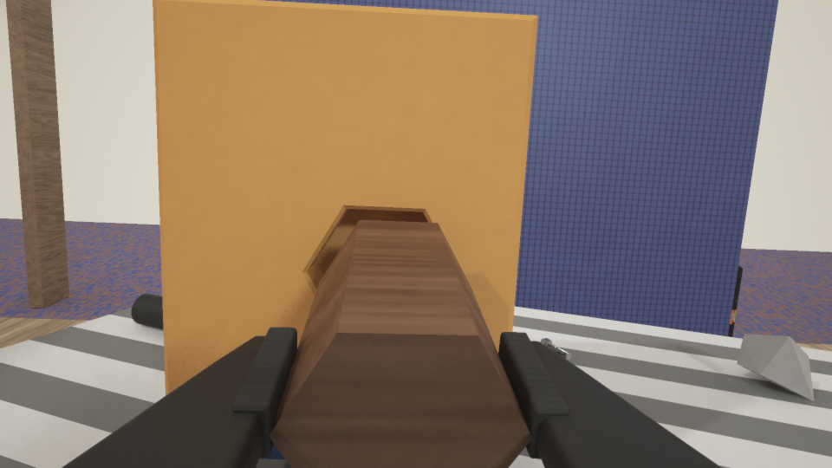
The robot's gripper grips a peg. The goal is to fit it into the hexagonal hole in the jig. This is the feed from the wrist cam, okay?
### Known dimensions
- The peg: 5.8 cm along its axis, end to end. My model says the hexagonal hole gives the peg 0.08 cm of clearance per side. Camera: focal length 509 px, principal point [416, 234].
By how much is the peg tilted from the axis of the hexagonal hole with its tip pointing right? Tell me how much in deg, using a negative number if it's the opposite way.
-2.2
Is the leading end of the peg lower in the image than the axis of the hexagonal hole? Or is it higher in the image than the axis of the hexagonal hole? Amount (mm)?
lower, 1 mm
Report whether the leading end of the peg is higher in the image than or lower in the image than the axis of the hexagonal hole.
lower
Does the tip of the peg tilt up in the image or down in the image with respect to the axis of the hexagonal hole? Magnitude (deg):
up, 7.7°
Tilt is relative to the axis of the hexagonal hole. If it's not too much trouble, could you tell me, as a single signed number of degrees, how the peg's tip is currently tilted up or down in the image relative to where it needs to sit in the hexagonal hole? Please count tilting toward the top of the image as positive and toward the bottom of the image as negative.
+7.7°
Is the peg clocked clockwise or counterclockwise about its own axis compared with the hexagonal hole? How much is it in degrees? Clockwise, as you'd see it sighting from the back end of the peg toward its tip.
0.0°
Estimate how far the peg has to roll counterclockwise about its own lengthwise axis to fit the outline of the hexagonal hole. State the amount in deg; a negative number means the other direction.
0.0
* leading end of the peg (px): [395, 284]
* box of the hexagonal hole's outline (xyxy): [310, 209, 453, 339]
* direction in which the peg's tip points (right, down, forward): [-0.06, -0.29, 0.96]
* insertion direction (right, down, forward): [-0.02, -0.16, 0.99]
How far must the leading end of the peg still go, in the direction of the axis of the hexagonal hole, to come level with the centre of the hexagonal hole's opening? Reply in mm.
Hard to tell when looking along the axis: probably 4 to 19 mm. A look from the side would settle it.
